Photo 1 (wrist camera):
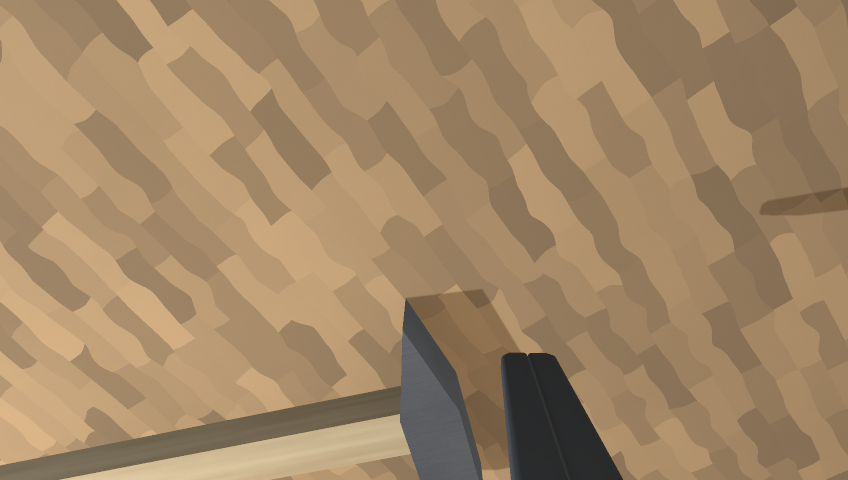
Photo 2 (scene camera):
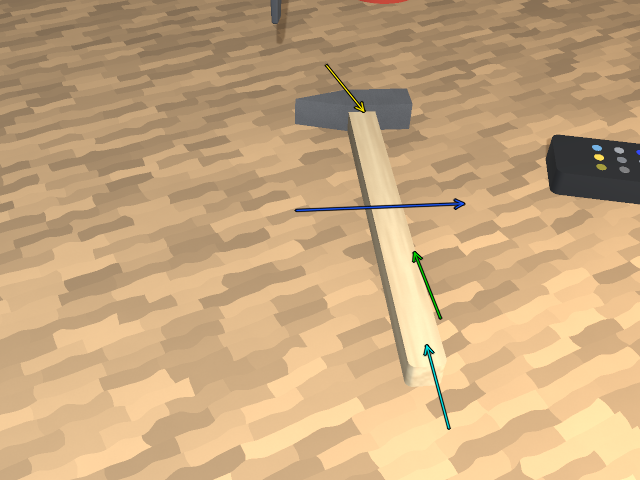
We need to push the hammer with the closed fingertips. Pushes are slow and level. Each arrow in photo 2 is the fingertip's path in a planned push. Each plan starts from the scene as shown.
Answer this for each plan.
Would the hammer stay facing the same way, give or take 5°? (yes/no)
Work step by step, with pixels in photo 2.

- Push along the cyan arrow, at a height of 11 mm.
Center of mass: (366, 124)
Path: (448, 428) to (426, 345)
Looking along the push, its line passes 1 mm right of the center of mass.
That leaves almost no lever to turn it.
Answer: yes

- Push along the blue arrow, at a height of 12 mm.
Center of mass: (366, 124)
Path: (296, 210) to (463, 203)
Looking along the push, its line passes 99 mm right of the center of mass.
Pushing on the right turns it counterclockwise.
Answer: no
